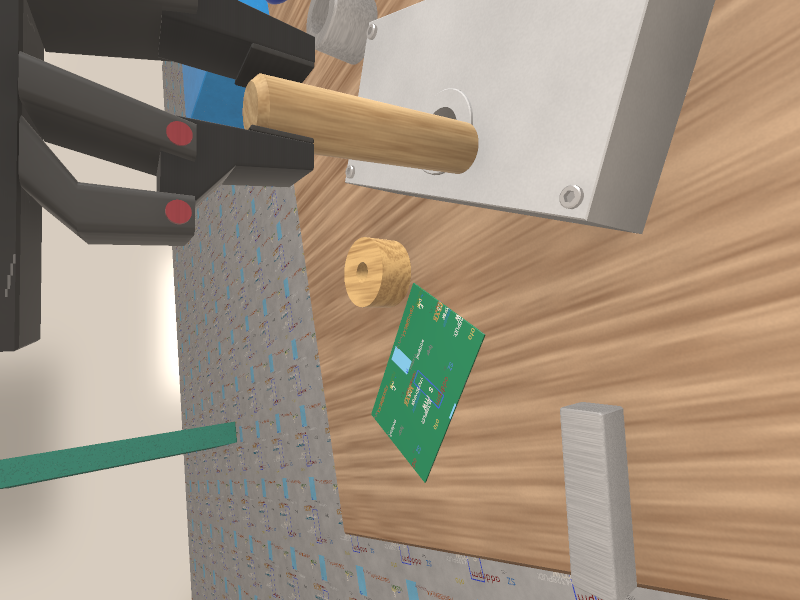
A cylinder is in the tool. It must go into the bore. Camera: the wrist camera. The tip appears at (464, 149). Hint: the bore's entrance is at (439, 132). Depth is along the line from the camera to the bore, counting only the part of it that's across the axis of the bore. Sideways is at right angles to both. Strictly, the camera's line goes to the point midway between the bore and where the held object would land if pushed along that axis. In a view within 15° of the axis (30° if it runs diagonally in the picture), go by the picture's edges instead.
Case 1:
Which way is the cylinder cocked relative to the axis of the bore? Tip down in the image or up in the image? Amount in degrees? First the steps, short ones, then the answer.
Tip at (464, 149)
50 mm back along its center line: (330, 124)
If it were straight, that would be at (333, 105)
The difference has a component of 18.7 px down in the image
At about 4.01 px/mm, that's 18.7 / 4.01 = 4.7 mm
Its tail end leans asin(4.7 / 50) = 5° that way, so its tip points up in the image
Final answer: 5° up

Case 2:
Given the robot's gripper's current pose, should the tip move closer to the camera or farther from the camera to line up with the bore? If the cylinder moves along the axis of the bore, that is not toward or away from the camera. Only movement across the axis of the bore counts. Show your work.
Tip at (464, 149), bore at (439, 132)
Gap along the axis ≈ 1.7 mm
Pushed straight in, it lands at (468, 150)
Its miss has a component of 33.1 px closer to the camera
Scale that way ≈ 1.87 px/mm
Offset = 33.1 / 1.87 = 17.7 mm
Final answer: farther
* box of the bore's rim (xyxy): [423, 107, 456, 156]
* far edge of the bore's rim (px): (425, 127)
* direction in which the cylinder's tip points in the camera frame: [0.81, -0.07, 0.58]
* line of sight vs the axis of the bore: 51°
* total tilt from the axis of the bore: 5°
